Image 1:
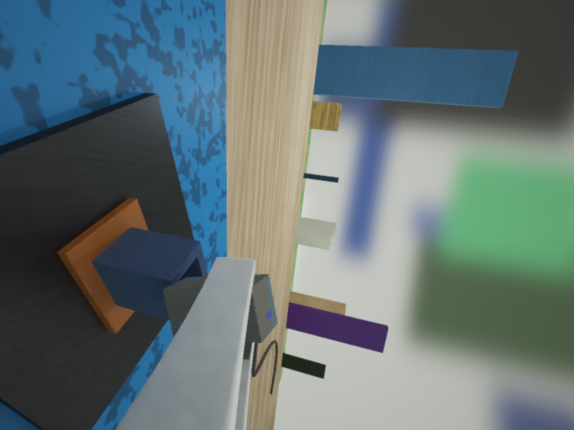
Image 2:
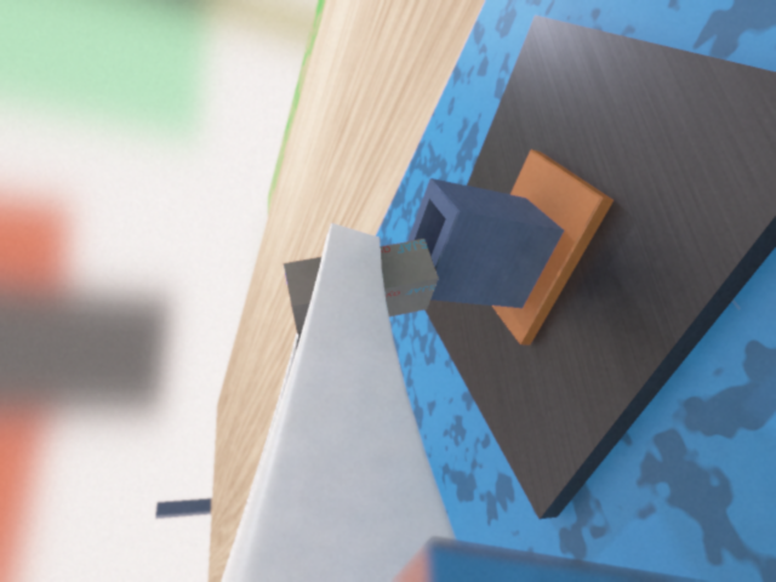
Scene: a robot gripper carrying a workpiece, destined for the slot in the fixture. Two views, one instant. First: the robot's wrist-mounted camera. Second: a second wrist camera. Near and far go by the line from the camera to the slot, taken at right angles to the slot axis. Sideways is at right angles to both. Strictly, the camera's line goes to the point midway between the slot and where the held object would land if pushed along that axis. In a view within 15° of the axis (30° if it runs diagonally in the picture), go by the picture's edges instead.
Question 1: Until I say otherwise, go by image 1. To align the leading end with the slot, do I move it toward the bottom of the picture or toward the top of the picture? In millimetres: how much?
Up, 8.2 mm
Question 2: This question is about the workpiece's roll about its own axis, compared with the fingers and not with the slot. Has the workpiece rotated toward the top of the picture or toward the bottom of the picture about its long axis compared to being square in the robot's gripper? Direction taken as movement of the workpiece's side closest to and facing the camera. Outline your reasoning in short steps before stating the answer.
Across its leading end, its midline runs from (175, 283) to (185, 328)
Square in the fingers, that would run from (169, 287) to (189, 323)
So it's rolled about 18° toward the top of the picture
Answer: Up
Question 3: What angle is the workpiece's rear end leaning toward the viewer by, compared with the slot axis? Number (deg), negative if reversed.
17
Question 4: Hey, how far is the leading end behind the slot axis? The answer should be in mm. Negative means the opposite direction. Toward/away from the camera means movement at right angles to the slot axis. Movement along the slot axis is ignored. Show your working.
Image 1: leading end at (180, 305), slot at (193, 283)
Image 2: leading end at (426, 275), slot at (426, 237)
Let g be the gap along the axis, d the offset away from image 1's camera, and s the offset downward in image 1
s ≈ 8.2 mm
In image 1 it looks -1.8 mm out along the axis: 0.89 g + 0.46 d - 0.02 s = -1.8
In image 2 it looks 8.7 mm across the axis (down is positive): -0.99 d - 0.13 s = 8.7
Solving: g = 3.3 mm, d = -9.9 mm
Answer: -9.9
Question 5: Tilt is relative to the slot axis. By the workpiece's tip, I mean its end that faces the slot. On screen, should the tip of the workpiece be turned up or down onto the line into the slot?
up
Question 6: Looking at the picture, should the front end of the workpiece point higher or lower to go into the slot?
higher
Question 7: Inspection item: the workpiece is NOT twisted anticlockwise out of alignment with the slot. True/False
True
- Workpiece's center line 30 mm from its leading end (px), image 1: (260, 306)
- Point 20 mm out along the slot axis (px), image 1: (244, 295)
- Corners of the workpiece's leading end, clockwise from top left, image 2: (424, 238), (438, 278), (427, 309), (415, 273)
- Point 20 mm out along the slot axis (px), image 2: (351, 226)
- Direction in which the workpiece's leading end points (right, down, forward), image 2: [0.96, -0.19, 0.19]
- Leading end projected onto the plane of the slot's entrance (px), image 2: (438, 276)
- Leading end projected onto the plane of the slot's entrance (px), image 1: (171, 303)
